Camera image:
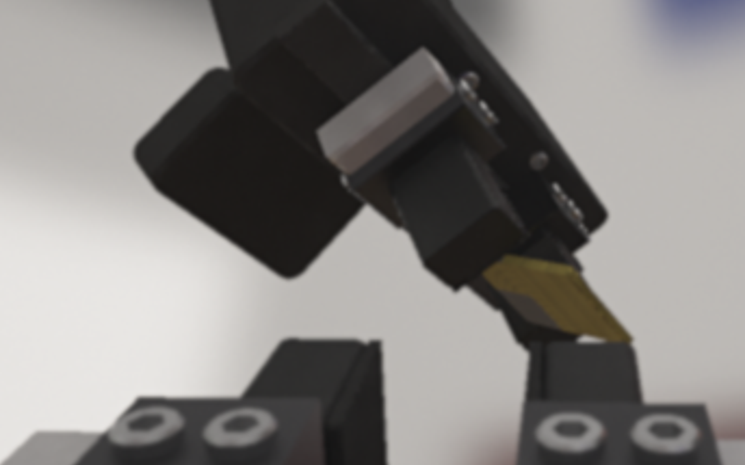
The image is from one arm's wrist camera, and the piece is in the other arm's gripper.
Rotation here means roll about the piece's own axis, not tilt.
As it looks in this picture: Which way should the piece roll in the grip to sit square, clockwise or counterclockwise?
Counterclockwise
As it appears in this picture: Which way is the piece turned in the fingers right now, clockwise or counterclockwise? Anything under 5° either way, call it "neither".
Clockwise
